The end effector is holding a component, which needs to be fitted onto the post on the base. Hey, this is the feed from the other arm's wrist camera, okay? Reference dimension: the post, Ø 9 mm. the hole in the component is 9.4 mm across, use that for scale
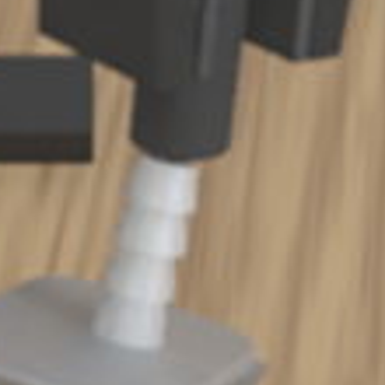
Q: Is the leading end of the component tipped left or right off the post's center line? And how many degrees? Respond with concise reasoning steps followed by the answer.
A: Leading end at (179, 142)
10 mm back along its center line: (187, 63)
If it were straight, that would be at (198, 61)
The difference has a component of 10.6 px left
At about 8.66 px/mm, that's 10.6 / 8.66 = 1.2 mm
Its rear end leans asin(1.2 / 10) = 7° that way, so its leading end points right
=> 7° right
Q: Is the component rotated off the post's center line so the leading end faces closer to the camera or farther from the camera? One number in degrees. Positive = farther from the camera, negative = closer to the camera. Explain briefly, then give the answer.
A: If it were straight, the component would be seen about 78° from end-on
It's seen about 69° from end-on
Its rear end leans 78 - 69 = 9° closer to the camera, so its leading end points farther from the camera
=> 9
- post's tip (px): (168, 158)
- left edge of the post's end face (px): (139, 151)
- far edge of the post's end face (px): (169, 152)
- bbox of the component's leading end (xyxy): [127, 124, 230, 162]
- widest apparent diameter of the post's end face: 59 px
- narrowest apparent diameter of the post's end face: 12 px
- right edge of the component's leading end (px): (230, 148)
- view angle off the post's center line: 78°
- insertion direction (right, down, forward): [-0.19, 0.95, 0.23]
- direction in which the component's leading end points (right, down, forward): [-0.04, 0.93, 0.37]
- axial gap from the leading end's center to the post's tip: 2.4 mm
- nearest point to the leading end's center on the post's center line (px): (173, 138)
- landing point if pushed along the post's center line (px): (174, 162)
